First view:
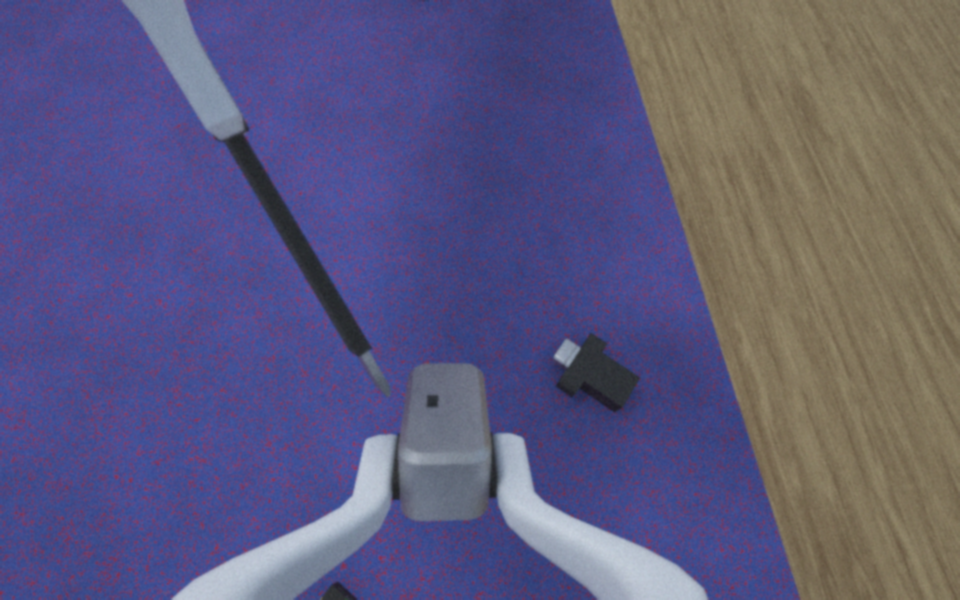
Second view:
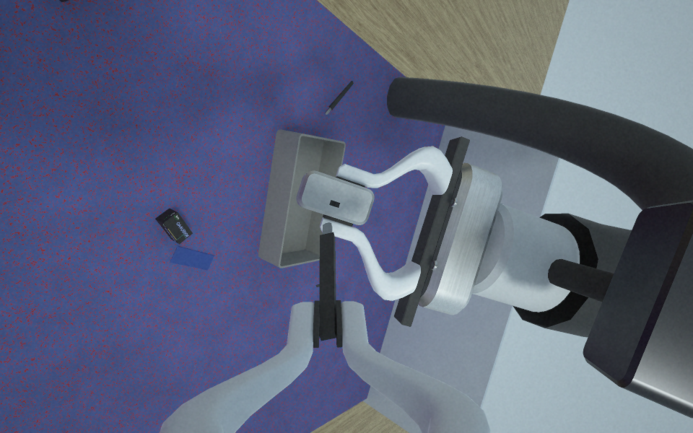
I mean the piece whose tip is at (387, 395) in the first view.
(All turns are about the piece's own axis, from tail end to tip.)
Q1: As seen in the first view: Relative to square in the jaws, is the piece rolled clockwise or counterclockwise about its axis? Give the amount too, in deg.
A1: counterclockwise, 13°
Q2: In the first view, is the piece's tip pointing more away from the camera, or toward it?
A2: away
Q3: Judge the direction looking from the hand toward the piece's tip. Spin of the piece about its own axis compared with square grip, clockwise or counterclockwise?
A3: counterclockwise
